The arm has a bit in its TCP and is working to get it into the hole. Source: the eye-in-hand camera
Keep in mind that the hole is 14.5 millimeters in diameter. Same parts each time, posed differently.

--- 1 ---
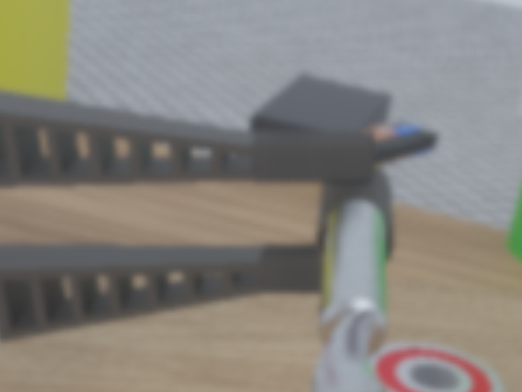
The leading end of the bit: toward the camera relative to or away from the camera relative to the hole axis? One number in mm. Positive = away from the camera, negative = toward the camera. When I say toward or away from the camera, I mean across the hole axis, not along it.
-4.3
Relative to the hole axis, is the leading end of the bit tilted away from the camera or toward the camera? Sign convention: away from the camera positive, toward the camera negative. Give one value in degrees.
0
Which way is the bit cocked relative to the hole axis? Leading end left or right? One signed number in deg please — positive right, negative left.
0
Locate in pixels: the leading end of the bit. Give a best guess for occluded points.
(356, 225)

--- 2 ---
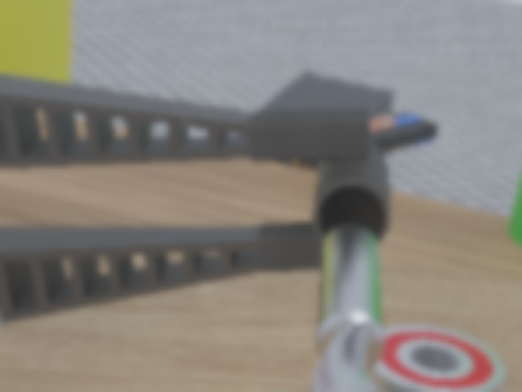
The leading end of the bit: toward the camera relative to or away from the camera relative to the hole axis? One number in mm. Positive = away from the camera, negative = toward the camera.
5.2
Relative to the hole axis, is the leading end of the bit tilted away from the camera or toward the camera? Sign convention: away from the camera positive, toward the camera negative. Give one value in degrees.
3
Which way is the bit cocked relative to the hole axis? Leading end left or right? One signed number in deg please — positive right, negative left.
-1
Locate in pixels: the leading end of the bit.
(350, 250)

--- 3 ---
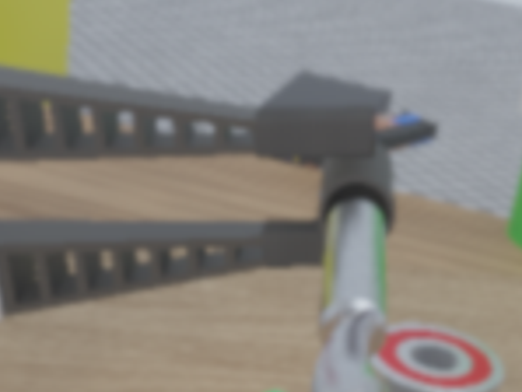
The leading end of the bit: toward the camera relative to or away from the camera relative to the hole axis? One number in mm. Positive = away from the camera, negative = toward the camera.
0.0
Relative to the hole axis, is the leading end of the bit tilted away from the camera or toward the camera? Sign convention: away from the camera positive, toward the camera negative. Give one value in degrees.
0
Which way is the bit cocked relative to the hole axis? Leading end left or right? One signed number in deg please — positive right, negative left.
0
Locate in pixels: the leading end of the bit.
(356, 225)

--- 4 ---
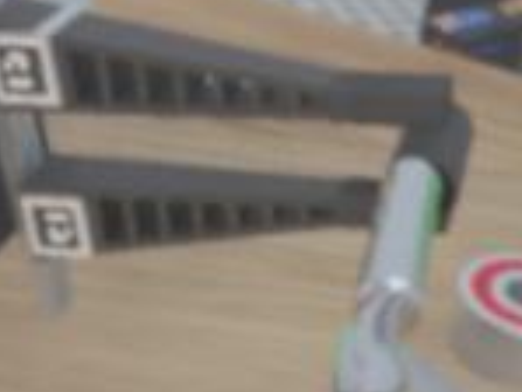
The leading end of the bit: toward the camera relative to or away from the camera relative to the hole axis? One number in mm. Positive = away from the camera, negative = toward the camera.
-7.1
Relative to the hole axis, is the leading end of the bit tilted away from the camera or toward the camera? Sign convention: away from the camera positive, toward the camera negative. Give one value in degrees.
4
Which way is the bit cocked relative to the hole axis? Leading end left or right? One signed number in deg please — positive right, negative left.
-3
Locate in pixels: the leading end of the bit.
(411, 184)

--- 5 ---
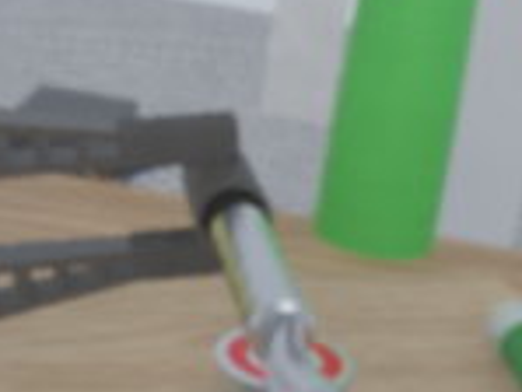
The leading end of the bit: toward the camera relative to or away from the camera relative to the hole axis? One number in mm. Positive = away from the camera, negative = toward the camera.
-0.6
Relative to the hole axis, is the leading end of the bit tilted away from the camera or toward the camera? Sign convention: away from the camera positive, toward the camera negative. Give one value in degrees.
0
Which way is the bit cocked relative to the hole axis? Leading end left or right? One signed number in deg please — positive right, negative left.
0
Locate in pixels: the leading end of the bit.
(240, 230)

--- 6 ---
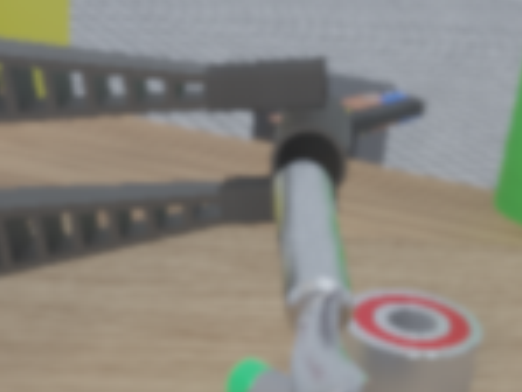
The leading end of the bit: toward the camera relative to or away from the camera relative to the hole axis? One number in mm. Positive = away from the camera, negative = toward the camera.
1.7
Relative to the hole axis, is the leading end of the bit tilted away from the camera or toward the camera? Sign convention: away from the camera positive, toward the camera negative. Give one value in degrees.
-4
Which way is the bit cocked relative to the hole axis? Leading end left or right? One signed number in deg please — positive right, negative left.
-7
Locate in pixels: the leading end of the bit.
(301, 188)

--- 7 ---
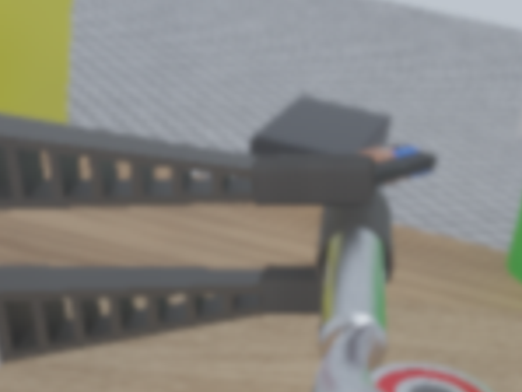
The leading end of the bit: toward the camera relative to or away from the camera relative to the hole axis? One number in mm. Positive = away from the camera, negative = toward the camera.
-2.9
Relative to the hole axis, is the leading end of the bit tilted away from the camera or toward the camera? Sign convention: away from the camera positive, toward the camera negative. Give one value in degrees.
3
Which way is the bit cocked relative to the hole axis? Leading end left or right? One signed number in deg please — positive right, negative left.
0
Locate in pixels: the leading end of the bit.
(355, 253)

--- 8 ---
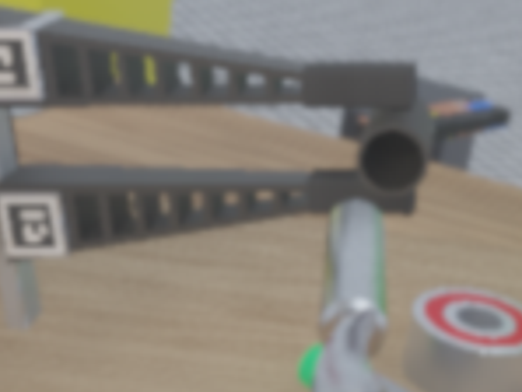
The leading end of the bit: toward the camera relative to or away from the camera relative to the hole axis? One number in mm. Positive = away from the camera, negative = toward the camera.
6.6
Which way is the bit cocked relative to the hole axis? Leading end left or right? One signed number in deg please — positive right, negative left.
-5
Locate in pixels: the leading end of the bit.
(356, 225)
